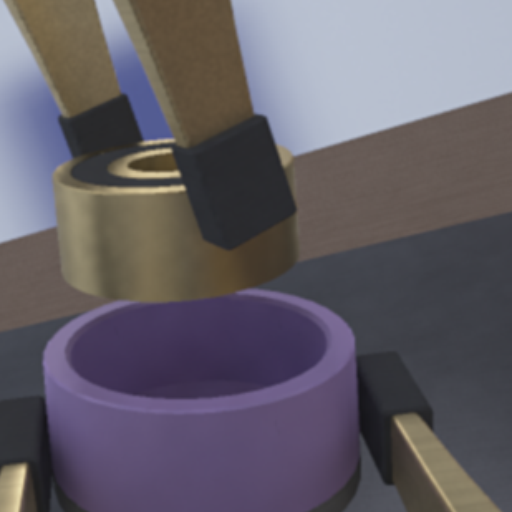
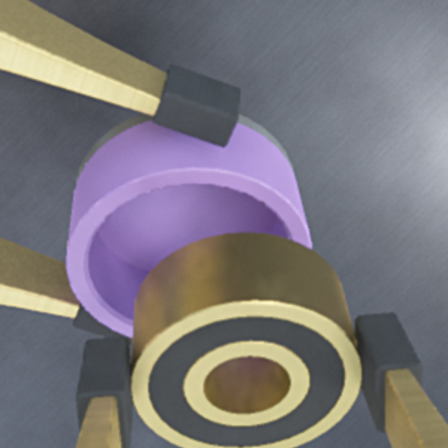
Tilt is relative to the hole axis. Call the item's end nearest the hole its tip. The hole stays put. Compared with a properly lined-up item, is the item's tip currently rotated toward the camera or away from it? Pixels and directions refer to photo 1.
The tip is rotated 2° away from the camera.
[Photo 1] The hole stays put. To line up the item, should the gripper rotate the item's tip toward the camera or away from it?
Rotate the tip 2° toward the camera.
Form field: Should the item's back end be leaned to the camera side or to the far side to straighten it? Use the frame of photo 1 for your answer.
The back end should be leaned 2° to the far side.
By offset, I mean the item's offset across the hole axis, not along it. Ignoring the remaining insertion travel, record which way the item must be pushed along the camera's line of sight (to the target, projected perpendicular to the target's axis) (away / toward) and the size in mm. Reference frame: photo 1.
Toward, 10.1 mm
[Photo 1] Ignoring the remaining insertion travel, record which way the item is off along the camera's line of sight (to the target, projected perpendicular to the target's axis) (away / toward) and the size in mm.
Away, 10.1 mm
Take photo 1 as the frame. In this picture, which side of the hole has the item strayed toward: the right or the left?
It has strayed toward the left.
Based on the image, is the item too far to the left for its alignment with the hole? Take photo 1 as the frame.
Yes
